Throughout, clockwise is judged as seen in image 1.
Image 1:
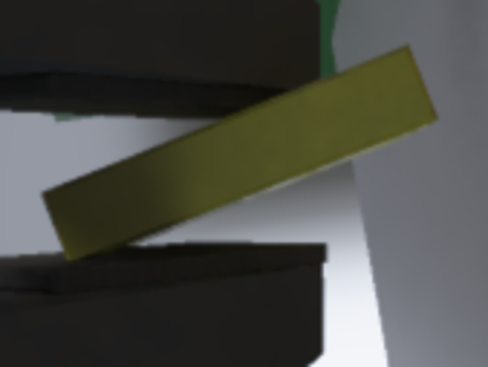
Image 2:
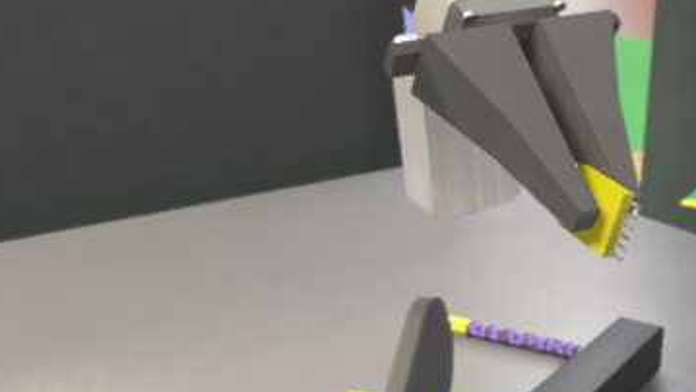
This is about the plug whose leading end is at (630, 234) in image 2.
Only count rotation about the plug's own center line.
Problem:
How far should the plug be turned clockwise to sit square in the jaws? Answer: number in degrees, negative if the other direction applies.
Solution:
+21
